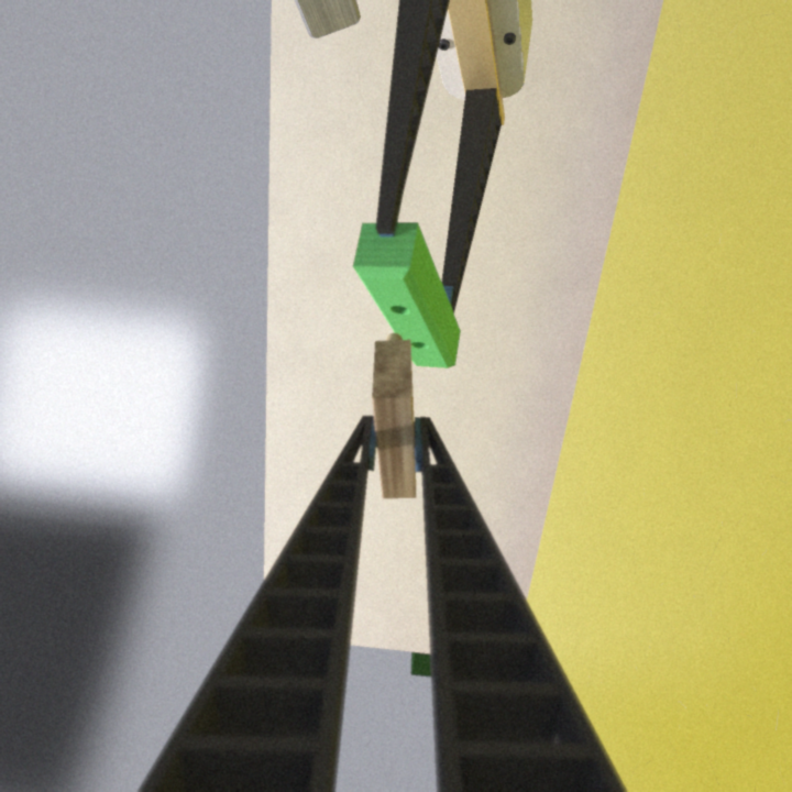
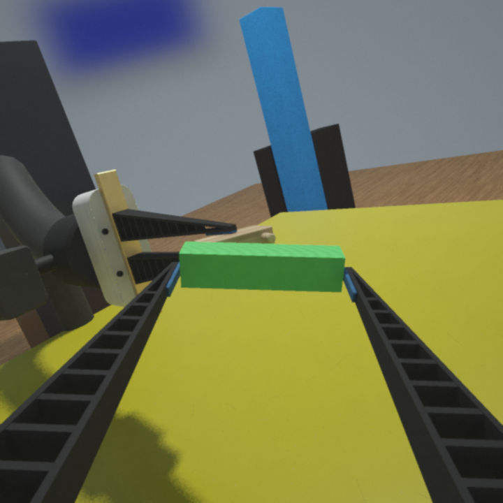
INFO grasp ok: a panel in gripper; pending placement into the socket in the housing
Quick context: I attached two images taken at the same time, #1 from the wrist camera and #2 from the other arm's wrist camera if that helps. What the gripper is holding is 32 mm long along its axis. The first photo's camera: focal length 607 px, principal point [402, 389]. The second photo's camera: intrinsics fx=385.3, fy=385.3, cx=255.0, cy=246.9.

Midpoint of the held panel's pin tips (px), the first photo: [396, 374]
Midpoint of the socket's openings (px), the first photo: [410, 329]
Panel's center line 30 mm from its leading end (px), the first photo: [395, 446]
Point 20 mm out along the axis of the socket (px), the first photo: [399, 388]
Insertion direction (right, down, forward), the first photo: [0.17, -0.94, 0.30]
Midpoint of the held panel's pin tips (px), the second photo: [250, 244]
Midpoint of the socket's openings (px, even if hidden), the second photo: [260, 258]
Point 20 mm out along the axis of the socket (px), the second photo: [261, 242]
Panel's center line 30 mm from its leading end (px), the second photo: [227, 241]
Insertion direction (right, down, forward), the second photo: [-0.03, 0.37, -0.93]
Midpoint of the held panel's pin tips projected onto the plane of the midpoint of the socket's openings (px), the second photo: [248, 258]
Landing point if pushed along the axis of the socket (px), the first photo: [406, 321]
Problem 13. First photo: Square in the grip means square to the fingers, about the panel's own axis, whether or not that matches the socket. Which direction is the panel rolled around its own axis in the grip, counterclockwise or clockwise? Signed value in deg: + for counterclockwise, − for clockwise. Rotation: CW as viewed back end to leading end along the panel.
4
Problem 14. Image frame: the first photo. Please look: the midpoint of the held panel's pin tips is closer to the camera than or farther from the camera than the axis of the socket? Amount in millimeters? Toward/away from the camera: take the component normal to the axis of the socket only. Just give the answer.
Closer, 5.3 mm
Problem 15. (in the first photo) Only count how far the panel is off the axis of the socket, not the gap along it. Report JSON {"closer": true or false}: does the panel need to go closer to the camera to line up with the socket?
{"closer": false}
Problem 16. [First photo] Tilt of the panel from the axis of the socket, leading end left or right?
Left
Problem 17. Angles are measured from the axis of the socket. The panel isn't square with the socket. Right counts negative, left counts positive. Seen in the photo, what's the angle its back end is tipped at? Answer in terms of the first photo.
-6°
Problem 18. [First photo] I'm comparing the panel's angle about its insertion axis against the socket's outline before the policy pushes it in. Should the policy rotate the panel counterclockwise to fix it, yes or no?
Yes.
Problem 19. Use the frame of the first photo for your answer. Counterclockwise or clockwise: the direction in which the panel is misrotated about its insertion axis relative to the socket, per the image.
clockwise
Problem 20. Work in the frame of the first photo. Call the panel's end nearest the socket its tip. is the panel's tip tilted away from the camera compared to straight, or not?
yes
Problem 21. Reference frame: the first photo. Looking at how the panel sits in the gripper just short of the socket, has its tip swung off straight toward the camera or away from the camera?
Its tip has swung 32° away from the camera.
